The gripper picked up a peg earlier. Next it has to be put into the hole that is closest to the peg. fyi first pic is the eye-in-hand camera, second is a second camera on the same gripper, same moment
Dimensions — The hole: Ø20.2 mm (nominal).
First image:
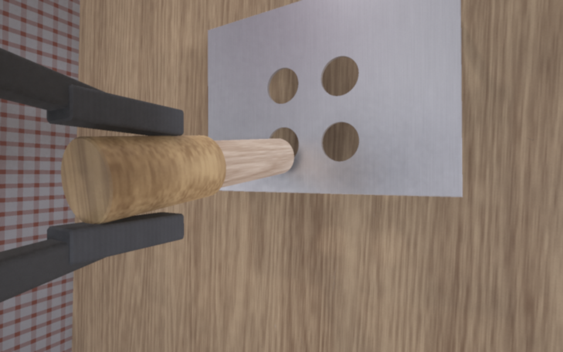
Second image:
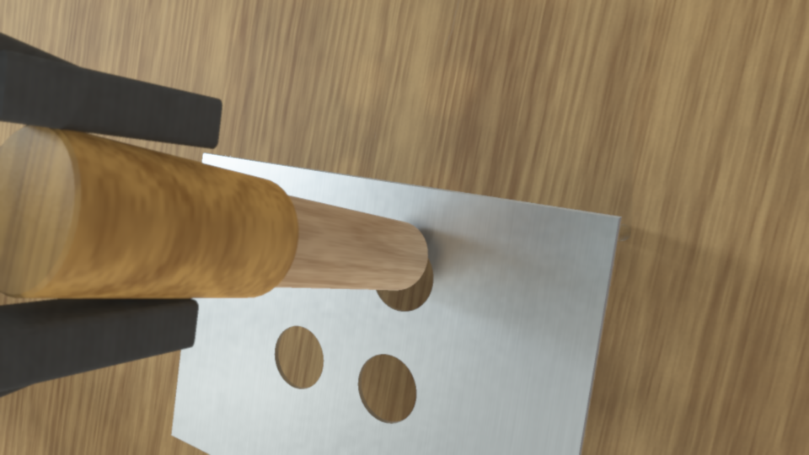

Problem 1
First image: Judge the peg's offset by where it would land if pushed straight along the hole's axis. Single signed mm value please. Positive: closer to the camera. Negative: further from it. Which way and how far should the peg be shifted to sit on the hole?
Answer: -1.0

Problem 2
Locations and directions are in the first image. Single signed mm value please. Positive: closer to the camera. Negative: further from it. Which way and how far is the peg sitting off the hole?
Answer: 1.0

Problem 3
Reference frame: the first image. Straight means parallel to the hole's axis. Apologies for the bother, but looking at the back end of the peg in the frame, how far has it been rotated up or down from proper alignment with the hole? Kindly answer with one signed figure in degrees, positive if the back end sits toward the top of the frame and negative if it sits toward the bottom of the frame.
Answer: -6.5°

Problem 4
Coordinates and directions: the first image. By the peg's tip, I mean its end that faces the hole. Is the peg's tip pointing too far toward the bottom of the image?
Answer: No

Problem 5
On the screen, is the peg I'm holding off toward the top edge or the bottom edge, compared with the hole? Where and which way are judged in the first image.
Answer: bottom

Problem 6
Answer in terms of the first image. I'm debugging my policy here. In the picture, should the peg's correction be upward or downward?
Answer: Upward

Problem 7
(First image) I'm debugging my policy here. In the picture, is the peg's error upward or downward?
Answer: Downward
